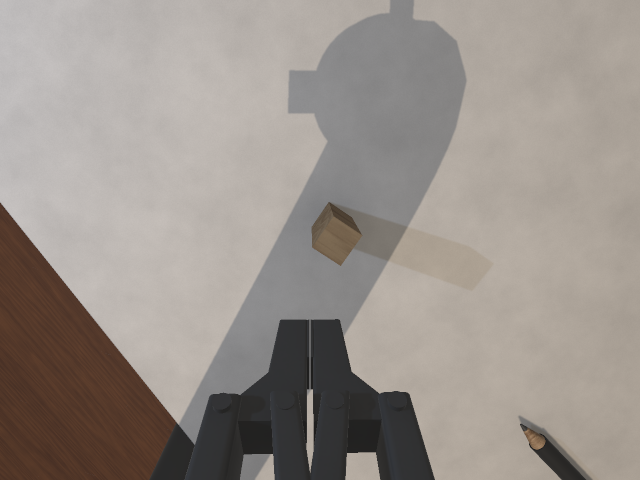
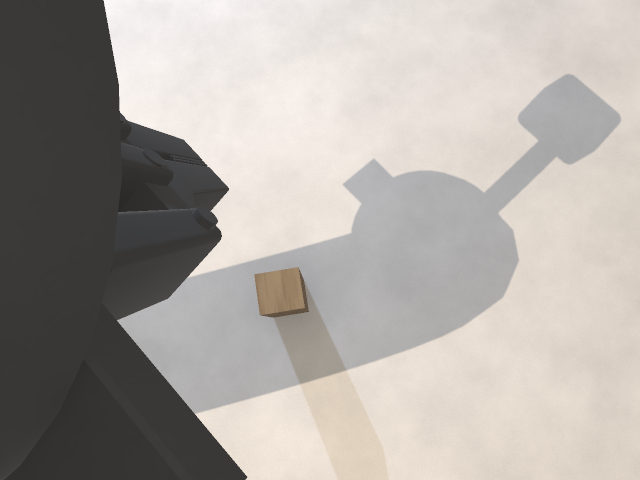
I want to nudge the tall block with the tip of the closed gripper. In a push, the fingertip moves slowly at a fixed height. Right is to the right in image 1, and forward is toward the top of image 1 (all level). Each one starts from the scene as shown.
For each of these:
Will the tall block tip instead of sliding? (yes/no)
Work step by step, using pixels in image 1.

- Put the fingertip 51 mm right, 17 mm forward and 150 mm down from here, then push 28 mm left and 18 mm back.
Center of mass: (334, 230)
Path: (385, 208) to (343, 234)
The push is 63 mm up, and the edge of the base is 14 mm past the center of mass.
Tipping takes table friction over about 0.2, and most tables have more.
Answer: yes

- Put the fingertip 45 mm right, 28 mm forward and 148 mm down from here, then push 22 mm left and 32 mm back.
Center of mass: (334, 230)
Path: (377, 191) to (343, 240)
The push is 64 mm up, and the edge of the base is 13 mm past the center of mass.
Tipping takes table friction over about 0.2, and most tables have more.
Answer: yes
